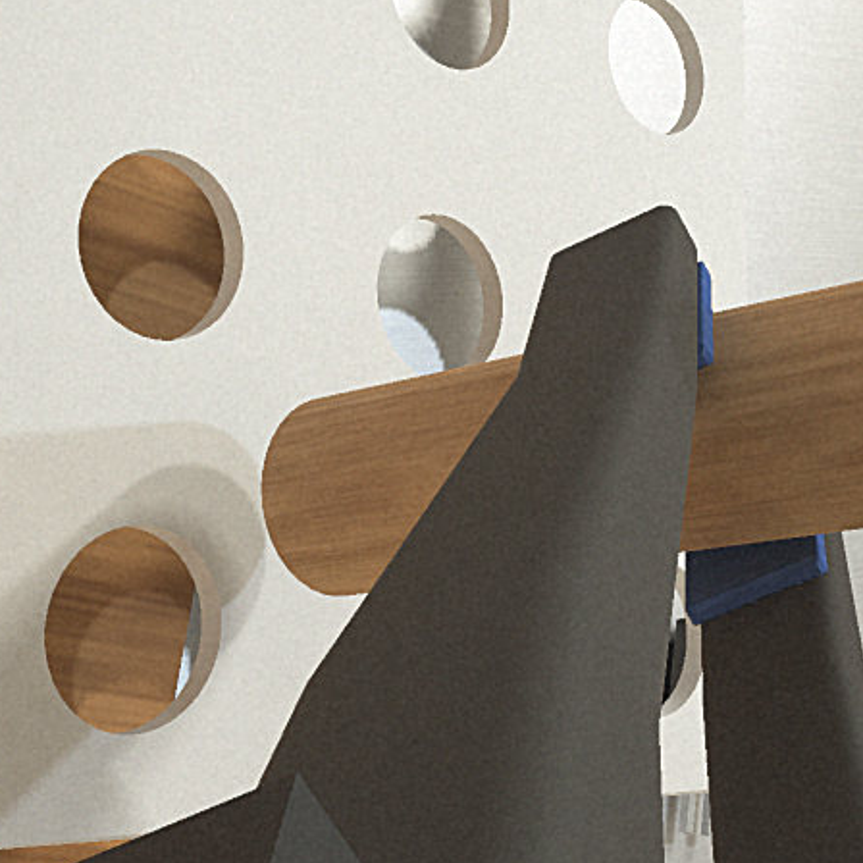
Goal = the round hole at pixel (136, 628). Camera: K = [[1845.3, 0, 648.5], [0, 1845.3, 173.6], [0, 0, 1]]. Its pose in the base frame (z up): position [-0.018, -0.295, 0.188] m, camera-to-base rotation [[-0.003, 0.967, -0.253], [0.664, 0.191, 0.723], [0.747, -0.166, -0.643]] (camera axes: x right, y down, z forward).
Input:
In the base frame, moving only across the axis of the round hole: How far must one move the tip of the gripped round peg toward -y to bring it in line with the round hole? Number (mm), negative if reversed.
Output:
12
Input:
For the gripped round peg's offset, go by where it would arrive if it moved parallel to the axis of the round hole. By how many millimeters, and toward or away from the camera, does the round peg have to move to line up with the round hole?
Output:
13 mm toward the camera.
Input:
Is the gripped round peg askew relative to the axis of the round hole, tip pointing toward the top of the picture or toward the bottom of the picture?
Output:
down
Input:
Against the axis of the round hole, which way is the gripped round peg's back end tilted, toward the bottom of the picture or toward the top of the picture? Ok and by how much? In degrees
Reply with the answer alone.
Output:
4° up
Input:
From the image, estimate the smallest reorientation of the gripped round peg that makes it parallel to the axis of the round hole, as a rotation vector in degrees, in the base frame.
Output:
[5, 4, 0]
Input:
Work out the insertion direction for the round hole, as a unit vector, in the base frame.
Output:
[0.00, 0.00, -1.00]
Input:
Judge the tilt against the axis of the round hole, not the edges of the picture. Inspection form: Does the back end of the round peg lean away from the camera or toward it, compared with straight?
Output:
The back end leans 6° away from the camera.
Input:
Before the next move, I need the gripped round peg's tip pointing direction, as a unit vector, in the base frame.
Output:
[0.07, -0.09, -0.99]
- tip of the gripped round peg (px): (336,495)
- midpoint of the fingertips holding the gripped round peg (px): (697,393)
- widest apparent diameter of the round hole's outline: 211 px
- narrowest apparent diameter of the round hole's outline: 175 px
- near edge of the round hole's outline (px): (44,636)
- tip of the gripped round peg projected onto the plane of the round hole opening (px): (250,502)
